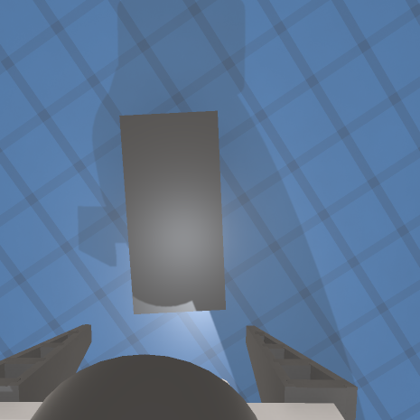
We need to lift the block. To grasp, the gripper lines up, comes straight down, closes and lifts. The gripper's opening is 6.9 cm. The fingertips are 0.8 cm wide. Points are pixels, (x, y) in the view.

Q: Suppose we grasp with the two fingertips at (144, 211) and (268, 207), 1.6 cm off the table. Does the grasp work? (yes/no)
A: no
